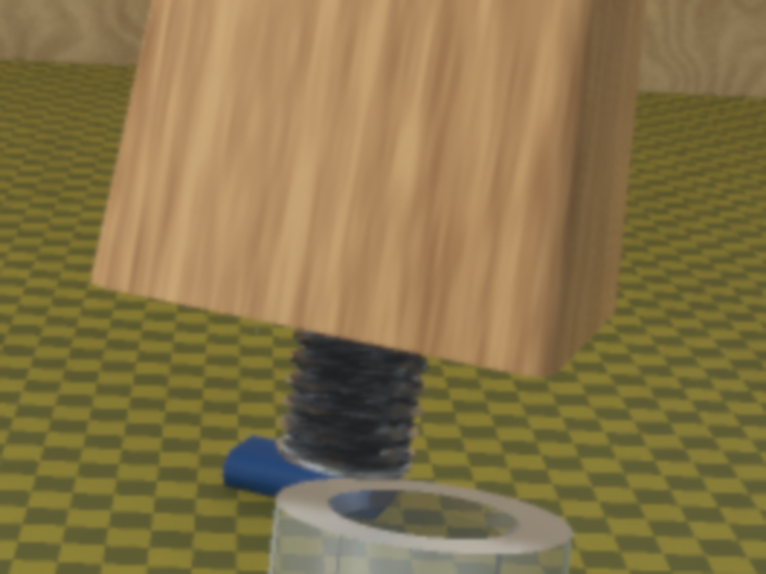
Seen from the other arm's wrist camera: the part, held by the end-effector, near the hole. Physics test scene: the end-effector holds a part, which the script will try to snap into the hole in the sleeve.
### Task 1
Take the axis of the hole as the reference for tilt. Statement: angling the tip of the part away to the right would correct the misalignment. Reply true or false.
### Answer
true

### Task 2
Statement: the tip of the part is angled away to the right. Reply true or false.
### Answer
false

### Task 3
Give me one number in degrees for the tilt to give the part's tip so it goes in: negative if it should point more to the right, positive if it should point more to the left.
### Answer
-3°

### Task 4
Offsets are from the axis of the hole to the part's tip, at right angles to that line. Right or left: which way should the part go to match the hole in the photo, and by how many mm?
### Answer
Right, 6 mm

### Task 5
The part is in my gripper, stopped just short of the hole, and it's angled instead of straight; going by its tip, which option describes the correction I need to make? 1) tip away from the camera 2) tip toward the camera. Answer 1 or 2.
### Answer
2

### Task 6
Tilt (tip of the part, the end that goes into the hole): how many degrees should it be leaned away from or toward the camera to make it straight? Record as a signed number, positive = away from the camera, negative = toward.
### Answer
-3°
